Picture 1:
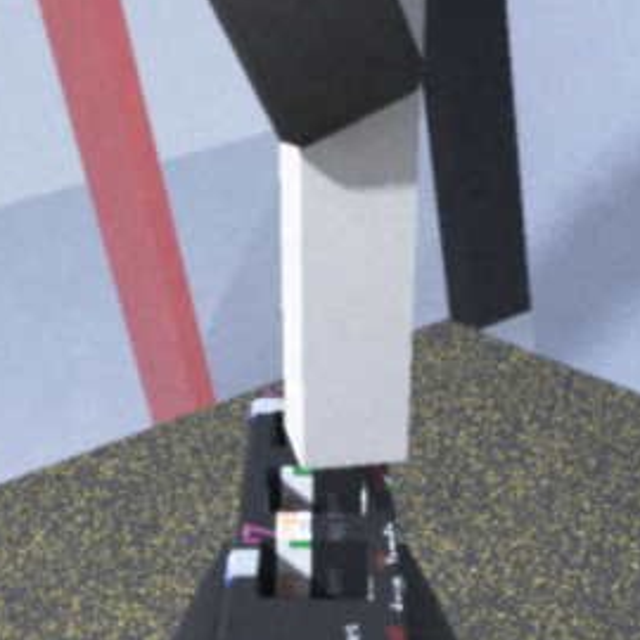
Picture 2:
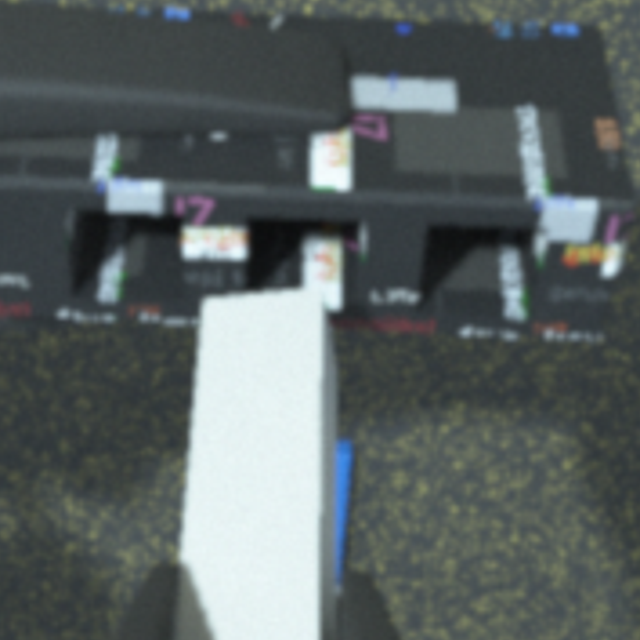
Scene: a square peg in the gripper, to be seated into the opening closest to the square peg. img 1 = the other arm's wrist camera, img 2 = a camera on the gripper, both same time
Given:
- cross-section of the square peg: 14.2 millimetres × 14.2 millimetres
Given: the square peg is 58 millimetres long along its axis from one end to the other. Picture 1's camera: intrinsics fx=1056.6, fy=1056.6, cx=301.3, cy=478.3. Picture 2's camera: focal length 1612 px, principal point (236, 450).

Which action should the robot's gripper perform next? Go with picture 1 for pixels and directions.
Roll the square peg 11° clockwise, as seen from its tail end. Move the square peg 4 mm left and 3 mm away from the camera. Then push it straight in.
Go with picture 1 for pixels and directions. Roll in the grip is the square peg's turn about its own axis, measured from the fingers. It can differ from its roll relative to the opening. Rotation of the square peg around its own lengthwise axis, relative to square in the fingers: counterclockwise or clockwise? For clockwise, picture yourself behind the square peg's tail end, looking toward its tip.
counterclockwise
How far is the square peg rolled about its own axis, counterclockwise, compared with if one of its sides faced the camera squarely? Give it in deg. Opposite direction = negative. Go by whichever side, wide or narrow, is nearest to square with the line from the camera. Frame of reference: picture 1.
+12
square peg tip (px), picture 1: (344, 442)
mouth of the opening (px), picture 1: (314, 489)
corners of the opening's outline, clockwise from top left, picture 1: (267, 466), (363, 467), (366, 513), (262, 512)
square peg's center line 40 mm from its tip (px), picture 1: (347, 146)
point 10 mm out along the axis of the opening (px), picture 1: (315, 426)
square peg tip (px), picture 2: (271, 337)
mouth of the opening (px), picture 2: (302, 264)
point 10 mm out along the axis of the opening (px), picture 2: (301, 319)
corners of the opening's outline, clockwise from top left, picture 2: (245, 215), (366, 220), (357, 310), (242, 305)
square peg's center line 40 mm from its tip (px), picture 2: (260, 597)
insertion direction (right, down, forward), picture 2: [0.04, -0.74, 0.68]
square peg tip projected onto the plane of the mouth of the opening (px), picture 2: (273, 287)
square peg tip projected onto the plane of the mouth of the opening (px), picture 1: (342, 500)
